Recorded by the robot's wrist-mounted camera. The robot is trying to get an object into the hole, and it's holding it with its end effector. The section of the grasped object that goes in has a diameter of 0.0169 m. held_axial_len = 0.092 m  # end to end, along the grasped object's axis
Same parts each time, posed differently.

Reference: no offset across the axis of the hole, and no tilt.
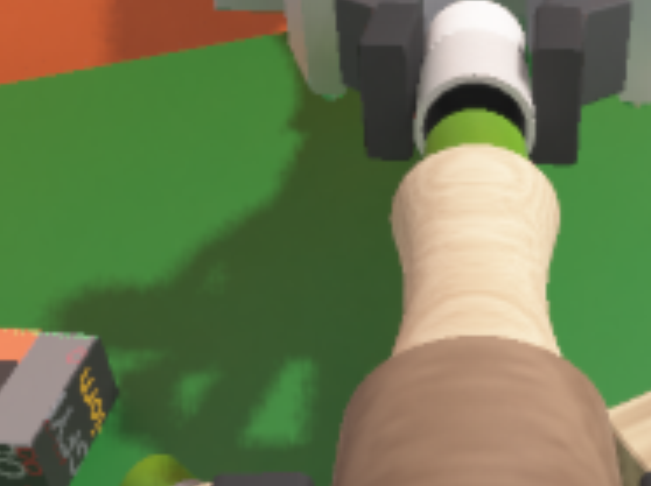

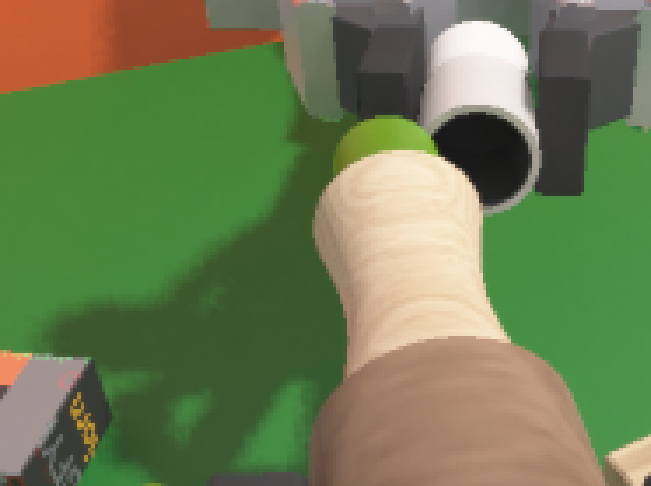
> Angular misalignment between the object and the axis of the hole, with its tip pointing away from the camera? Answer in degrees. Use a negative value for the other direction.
+1

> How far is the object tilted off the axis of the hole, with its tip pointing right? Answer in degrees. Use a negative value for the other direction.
-10

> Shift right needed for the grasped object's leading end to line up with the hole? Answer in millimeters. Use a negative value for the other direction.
+14.9
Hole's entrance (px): (477, 162)
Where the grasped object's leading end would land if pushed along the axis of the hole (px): (386, 157)

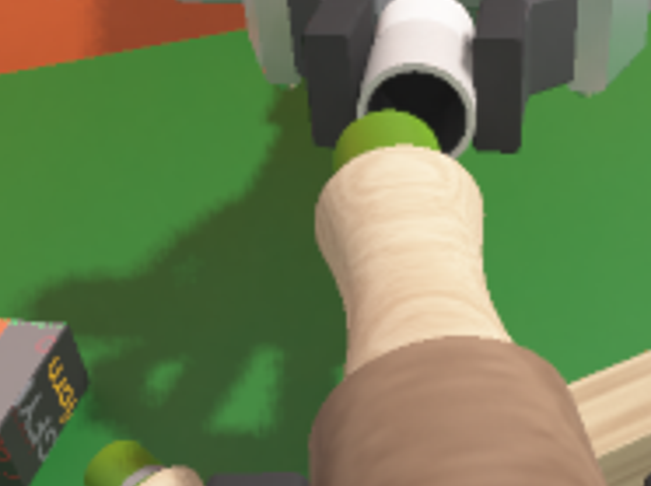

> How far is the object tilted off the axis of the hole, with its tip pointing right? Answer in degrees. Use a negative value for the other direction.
-10

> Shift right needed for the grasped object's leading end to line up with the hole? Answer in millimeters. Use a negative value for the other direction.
+4.0
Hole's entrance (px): (416, 118)
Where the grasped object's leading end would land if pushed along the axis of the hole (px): (393, 118)

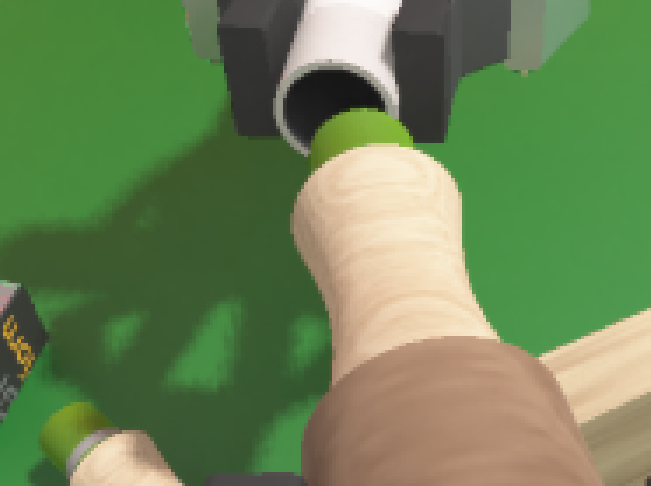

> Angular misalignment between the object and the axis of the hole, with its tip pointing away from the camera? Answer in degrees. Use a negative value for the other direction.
+8

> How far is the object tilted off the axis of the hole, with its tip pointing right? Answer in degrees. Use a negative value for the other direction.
-11

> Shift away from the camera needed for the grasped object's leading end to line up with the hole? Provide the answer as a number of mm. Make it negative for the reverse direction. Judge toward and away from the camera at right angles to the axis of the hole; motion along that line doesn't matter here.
+1.5

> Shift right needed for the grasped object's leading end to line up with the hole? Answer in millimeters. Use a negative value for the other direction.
-5.4
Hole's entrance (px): (335, 114)
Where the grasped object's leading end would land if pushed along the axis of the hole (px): (368, 113)
